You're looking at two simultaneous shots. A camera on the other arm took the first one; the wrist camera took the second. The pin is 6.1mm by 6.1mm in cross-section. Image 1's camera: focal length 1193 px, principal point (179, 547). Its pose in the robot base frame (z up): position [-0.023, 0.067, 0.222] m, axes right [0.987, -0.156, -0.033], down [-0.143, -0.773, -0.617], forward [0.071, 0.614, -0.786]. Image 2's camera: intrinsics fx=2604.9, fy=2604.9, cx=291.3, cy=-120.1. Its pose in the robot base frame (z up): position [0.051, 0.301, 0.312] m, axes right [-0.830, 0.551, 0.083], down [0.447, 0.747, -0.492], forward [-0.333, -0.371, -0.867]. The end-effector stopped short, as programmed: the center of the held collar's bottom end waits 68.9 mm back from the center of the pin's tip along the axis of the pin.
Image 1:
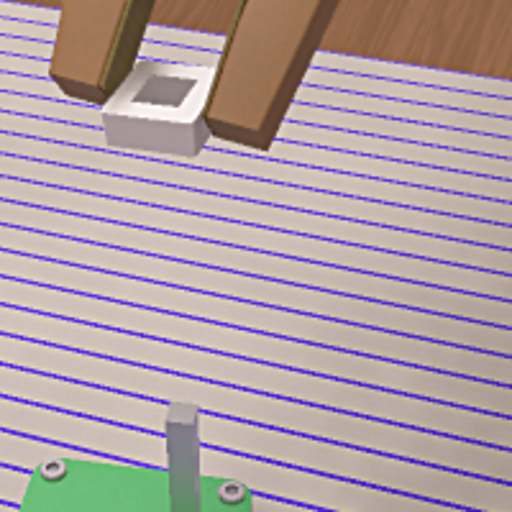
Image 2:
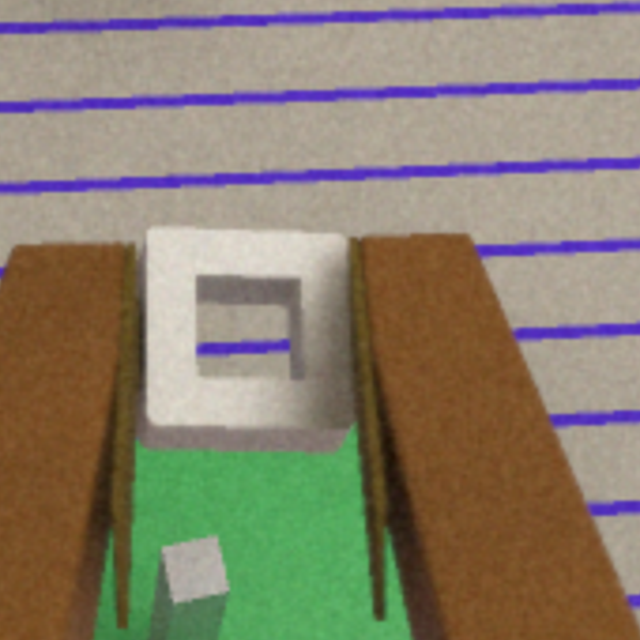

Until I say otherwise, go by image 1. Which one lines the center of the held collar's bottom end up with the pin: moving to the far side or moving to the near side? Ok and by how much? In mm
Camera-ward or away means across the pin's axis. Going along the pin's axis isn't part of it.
0 mm
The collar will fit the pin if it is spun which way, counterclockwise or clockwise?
counterclockwise
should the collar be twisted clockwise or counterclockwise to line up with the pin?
counterclockwise
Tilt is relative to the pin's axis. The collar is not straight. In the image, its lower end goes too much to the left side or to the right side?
right
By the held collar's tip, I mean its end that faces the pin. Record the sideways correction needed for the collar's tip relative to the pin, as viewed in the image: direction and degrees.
Left, 5°
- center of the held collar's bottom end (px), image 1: (169, 125)
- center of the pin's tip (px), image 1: (181, 412)
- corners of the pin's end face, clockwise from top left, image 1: (170, 401), (198, 404), (192, 424), (165, 421)
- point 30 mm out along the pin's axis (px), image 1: (176, 304)
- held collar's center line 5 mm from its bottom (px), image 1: (166, 98)
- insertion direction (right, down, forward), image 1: [0.03, 0.62, 0.79]
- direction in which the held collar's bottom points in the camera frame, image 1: [0.12, 0.63, 0.77]
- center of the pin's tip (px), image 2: (195, 569)
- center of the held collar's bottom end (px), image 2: (237, 354)
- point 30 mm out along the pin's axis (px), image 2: (211, 486)
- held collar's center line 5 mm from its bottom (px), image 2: (246, 333)
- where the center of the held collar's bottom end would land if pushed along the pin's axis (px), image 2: (195, 572)
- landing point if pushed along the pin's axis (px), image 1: (182, 411)
